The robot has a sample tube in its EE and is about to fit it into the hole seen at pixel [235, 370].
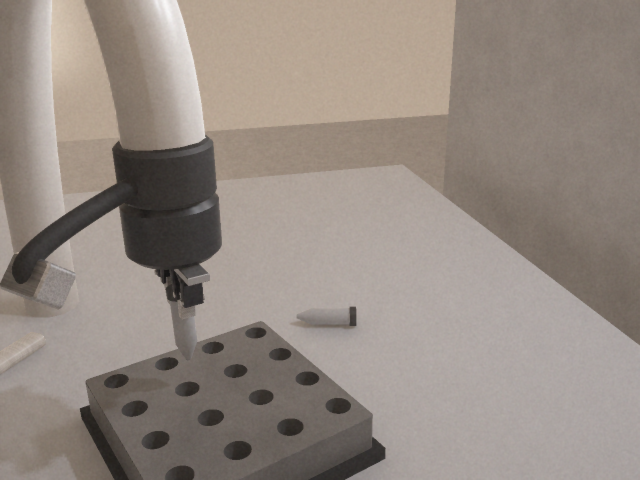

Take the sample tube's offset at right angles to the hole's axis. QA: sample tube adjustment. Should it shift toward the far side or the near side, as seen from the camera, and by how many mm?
Far side, 12 mm

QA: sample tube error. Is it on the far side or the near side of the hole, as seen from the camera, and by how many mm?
Near side, 12 mm

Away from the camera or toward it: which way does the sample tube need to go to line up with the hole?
away

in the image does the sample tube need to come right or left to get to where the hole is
right
